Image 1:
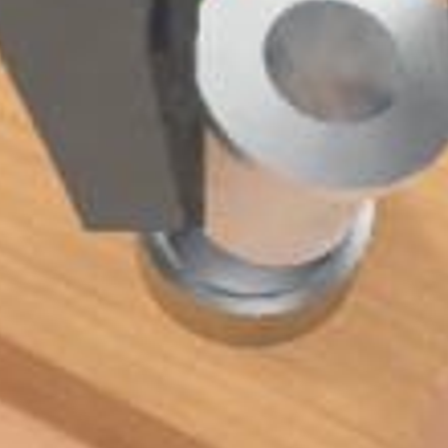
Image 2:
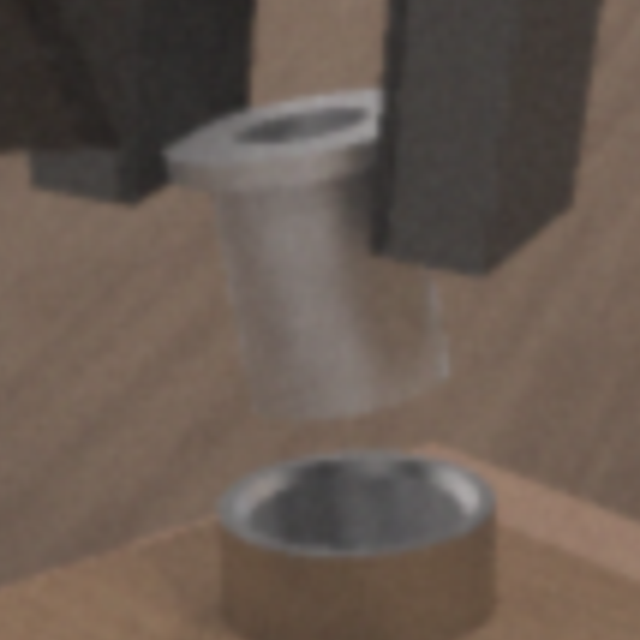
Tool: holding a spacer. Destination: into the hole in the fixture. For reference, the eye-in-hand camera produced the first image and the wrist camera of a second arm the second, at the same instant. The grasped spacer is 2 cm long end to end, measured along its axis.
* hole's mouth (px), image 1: [253, 202]
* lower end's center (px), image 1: [271, 180]
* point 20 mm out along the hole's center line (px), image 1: [267, 92]
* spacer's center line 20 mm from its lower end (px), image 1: [333, 60]
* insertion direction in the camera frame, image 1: [-0.09, 0.41, 0.91]
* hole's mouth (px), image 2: [357, 501]
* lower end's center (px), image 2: [351, 385]
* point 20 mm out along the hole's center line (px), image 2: [348, 245]
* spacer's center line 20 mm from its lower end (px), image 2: [302, 126]
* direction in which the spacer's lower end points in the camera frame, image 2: [0.16, 0.96, 0.21]
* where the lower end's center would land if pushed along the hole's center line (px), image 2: [354, 491]
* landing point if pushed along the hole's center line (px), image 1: [265, 222]
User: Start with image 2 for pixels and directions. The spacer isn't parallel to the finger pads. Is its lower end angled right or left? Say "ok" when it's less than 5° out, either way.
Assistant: right
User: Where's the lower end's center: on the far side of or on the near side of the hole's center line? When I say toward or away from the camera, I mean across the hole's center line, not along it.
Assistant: far side
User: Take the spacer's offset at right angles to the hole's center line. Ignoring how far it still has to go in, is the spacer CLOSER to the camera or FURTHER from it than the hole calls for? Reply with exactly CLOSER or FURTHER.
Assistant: FURTHER
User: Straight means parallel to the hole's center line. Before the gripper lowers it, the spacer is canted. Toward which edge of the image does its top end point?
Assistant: Left
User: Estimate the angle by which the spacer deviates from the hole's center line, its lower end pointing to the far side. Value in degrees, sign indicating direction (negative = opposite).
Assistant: -3
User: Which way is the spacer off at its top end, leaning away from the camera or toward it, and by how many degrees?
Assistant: Away from the camera, 3°
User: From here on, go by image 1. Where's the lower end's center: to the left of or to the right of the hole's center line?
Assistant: right
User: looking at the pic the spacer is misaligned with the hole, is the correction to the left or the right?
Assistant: to the left
